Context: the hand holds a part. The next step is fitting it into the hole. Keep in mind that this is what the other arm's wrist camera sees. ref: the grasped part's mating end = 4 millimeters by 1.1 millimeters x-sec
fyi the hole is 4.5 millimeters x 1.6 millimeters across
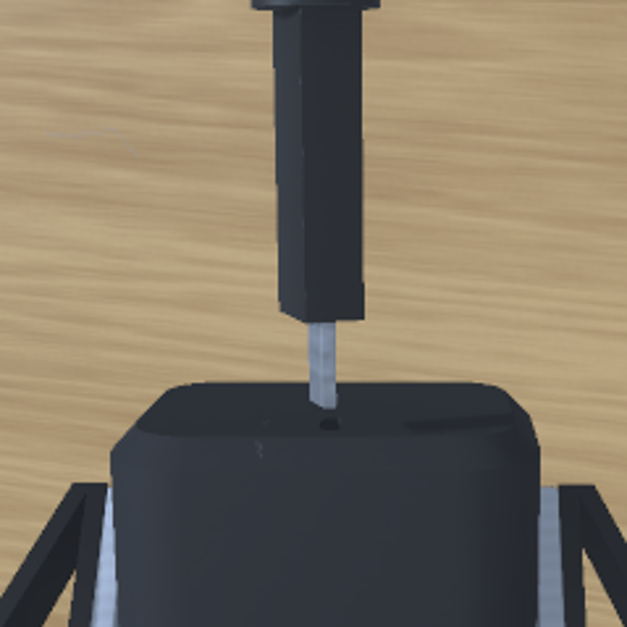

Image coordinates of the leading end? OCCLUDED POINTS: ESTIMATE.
[322, 403]

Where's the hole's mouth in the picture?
[330, 424]

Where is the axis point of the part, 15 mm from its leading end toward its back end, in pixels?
[318, 201]

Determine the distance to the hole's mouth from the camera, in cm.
11.5 cm

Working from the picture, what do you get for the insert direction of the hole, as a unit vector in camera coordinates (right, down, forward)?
[0.01, 0.97, 0.23]

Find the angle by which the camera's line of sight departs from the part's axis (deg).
78

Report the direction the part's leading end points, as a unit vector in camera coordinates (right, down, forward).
[0.01, 0.97, 0.23]

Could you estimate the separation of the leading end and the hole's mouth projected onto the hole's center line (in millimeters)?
2.4

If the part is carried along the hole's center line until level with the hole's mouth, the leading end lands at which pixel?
[322, 434]

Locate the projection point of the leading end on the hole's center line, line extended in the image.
[329, 393]

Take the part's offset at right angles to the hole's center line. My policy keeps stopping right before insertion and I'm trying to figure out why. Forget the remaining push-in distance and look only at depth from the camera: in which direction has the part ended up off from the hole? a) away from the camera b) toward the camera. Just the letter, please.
b

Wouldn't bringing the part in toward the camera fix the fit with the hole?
No

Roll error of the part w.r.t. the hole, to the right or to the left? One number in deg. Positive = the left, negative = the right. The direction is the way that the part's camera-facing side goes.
-22
